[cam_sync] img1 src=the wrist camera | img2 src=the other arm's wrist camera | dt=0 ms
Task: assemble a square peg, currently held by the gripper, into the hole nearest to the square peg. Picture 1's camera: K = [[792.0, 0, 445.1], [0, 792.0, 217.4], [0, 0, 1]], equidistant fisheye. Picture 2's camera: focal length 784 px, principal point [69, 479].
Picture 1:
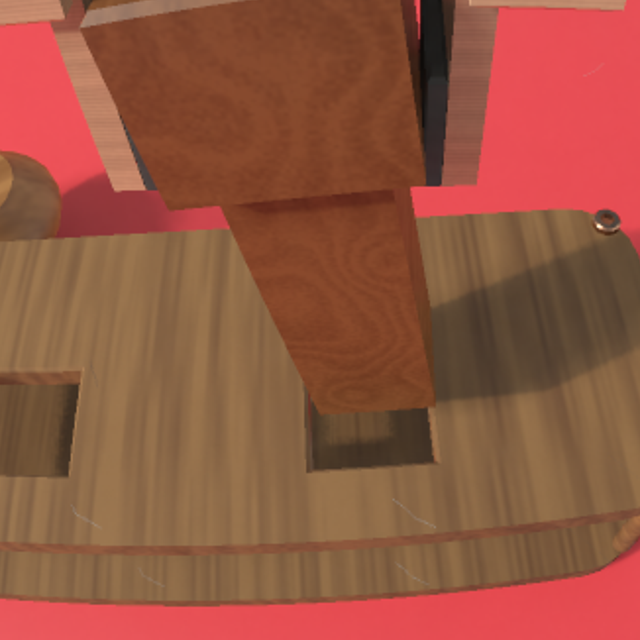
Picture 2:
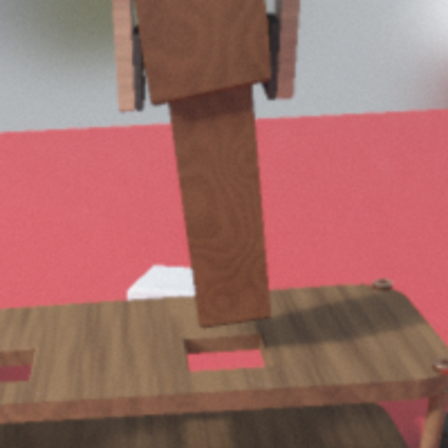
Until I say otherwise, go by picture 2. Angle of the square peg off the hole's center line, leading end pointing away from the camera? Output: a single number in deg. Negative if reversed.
1.5

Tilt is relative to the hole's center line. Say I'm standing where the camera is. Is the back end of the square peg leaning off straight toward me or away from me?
Toward

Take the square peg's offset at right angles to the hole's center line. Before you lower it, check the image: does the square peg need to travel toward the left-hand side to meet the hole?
Yes

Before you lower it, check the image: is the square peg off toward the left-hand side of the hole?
No

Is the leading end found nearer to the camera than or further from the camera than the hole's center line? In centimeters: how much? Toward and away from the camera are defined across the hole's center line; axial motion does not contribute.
0.4 cm further

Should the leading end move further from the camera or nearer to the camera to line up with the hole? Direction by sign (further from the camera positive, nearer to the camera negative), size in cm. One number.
-0.4

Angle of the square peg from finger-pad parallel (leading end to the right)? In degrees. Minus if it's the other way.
7.2

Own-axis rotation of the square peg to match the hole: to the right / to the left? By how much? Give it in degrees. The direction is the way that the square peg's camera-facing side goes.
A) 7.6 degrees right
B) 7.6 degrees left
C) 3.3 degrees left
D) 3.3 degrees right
D

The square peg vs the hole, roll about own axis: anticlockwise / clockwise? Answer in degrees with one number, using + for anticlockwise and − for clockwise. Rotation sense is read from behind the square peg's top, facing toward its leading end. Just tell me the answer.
-3.3

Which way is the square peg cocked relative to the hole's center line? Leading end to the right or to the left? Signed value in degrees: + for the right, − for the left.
6.9
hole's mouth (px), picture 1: [369, 409]
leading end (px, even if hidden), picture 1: [377, 363]
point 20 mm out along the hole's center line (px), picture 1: [364, 357]
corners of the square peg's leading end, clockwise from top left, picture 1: [330, 324], [425, 316], [429, 404], [328, 411]
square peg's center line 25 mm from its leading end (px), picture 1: [354, 288]
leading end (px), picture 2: [233, 311]
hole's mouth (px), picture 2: [226, 350]
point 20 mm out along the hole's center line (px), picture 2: [227, 287]
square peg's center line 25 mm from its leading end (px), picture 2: [224, 229]
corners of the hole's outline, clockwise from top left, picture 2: [184, 337], [259, 332], [271, 364], [190, 369]
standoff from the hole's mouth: 1.1 cm
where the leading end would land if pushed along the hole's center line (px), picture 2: [232, 344]
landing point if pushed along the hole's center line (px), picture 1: [379, 390]

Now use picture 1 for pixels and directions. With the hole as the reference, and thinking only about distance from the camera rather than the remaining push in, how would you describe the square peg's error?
Further from the camera than the target

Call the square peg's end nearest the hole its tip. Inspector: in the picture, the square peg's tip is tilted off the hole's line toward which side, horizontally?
Right

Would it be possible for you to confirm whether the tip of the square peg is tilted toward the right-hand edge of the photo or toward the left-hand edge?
It is tilted toward the right-hand edge.
